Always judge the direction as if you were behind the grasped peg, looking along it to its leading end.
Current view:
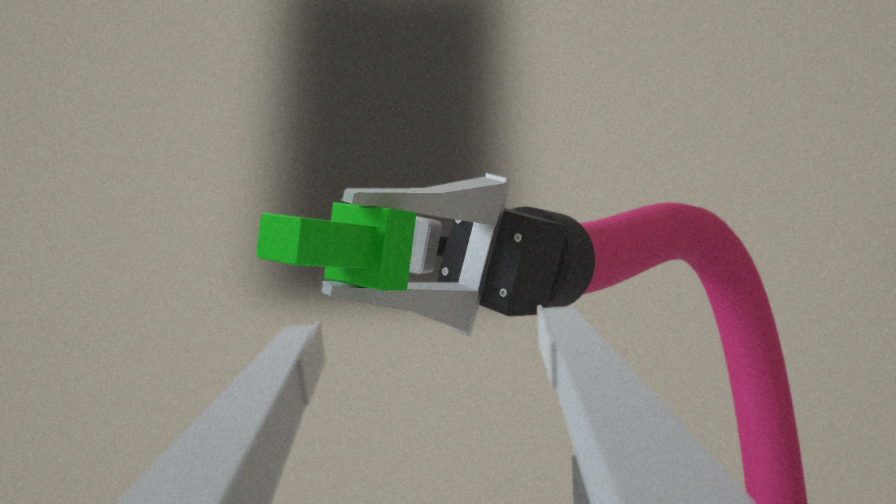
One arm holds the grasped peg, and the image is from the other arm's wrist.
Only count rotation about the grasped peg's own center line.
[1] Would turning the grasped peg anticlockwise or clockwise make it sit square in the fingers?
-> anticlockwise
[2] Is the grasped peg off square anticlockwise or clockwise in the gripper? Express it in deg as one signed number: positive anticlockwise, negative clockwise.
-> -9
